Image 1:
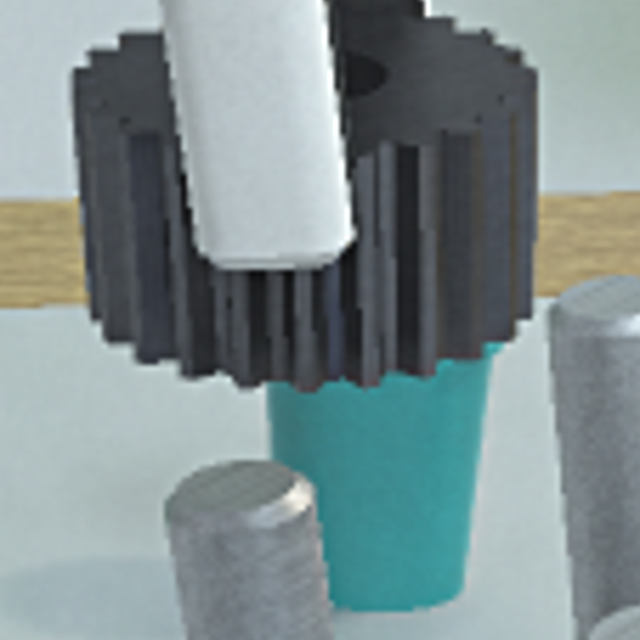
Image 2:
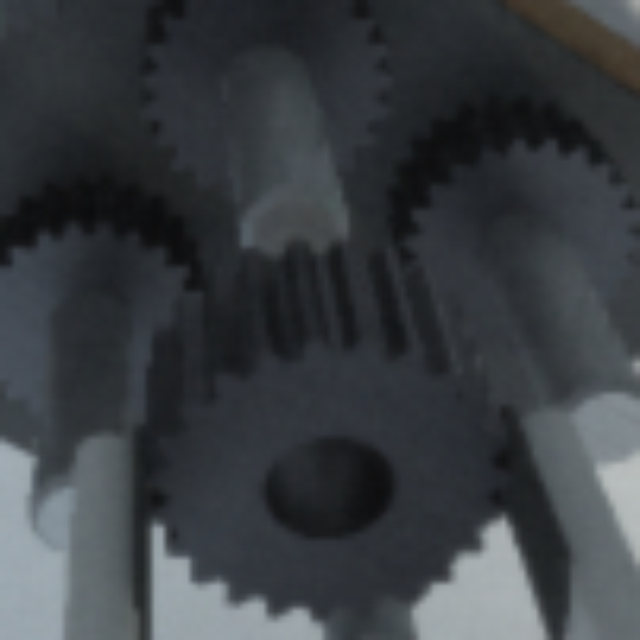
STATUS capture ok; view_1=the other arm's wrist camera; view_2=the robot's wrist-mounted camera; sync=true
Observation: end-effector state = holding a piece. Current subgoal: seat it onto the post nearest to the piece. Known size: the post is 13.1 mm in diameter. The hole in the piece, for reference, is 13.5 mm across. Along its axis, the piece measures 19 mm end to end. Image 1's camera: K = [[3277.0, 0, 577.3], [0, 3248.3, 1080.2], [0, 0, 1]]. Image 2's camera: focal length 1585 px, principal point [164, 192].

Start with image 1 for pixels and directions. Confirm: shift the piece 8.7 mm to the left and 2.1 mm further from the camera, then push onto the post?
No. Tilt the piece's back end 5 deg to the left, pivoting on its leading end. Then make that move, and push it straight on.
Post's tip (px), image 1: [236, 485]
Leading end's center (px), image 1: [313, 299]
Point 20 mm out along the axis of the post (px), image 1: [202, 266]
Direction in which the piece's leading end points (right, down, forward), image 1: [-0.01, 0.81, 0.59]
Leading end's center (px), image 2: [311, 377]
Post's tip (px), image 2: [296, 239]
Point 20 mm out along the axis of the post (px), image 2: [312, 321]
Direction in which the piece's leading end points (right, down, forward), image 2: [-0.02, -0.50, 0.87]
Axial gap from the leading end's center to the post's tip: 16.7 mm
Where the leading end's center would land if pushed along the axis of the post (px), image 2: [298, 305]
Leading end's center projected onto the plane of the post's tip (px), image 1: [338, 482]

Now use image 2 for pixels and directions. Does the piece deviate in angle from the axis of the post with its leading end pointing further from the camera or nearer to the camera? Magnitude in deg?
Nearer, 5 deg
